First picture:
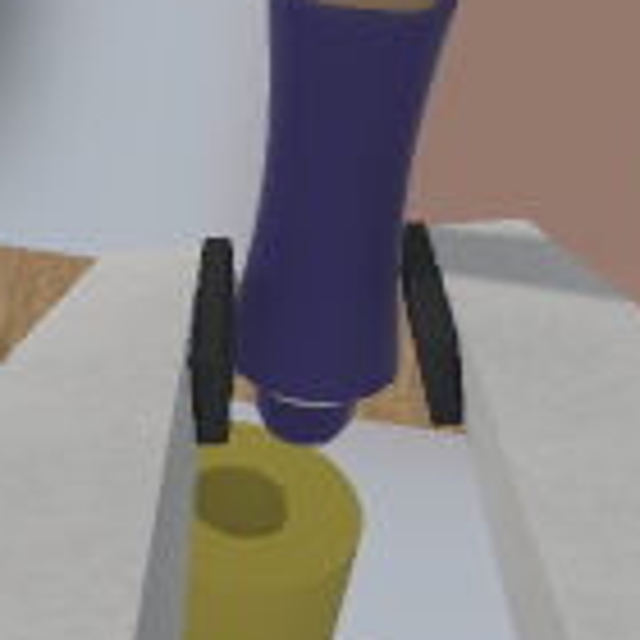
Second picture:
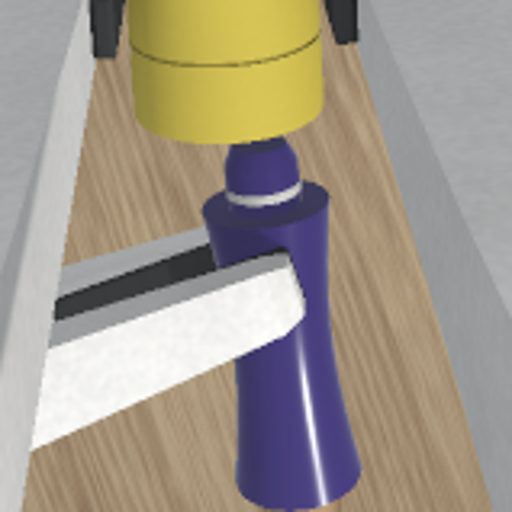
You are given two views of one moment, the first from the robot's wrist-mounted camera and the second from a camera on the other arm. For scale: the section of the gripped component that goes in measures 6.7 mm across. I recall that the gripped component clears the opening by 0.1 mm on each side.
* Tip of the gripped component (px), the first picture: [302, 423]
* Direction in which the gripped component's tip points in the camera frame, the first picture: [-0.12, 0.91, 0.39]
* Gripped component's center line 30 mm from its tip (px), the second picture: [296, 460]
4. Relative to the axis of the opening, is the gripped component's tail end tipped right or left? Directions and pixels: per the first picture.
Left
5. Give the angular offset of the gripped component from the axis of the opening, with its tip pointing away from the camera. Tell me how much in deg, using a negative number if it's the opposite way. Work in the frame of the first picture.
-3
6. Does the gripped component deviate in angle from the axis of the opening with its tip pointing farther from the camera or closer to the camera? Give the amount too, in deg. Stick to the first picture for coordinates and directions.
Closer, 3 degrees
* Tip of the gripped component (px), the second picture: [258, 143]
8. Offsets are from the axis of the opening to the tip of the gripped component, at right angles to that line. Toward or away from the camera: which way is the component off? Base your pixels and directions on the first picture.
Away from the camera
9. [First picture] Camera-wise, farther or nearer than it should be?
Farther
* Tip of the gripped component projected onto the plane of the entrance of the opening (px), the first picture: [287, 483]
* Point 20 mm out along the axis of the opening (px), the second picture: [241, 316]
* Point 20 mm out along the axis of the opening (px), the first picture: [299, 247]
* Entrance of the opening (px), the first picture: [240, 500]
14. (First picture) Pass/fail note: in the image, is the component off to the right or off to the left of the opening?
Off to the right
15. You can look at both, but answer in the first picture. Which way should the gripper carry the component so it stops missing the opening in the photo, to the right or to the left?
It should carry it to the left.
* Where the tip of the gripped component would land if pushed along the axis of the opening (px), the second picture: [255, 89]
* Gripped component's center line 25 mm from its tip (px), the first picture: [349, 79]
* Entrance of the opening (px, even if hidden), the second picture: [229, 104]
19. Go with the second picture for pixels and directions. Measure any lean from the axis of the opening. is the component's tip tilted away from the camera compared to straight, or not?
yes
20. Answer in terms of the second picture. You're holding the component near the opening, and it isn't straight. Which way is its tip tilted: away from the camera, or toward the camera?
away
